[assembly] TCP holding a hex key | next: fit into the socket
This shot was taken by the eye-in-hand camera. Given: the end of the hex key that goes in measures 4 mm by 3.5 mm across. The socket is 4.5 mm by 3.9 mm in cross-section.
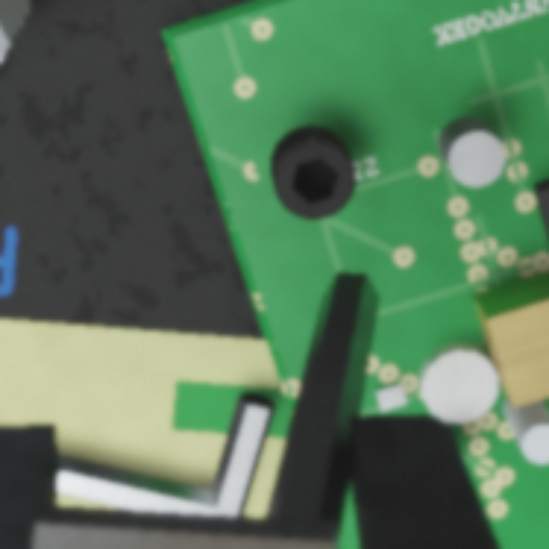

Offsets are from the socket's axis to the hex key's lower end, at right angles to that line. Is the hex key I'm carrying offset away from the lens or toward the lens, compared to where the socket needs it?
It's offset toward the lens.
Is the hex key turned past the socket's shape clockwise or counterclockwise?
clockwise
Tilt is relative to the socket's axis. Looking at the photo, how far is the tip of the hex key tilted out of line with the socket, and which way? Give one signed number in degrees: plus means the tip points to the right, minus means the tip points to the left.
11°
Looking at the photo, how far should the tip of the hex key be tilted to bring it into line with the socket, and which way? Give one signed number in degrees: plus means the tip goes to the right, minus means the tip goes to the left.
-11°
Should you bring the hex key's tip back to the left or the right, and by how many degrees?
The left, 11°
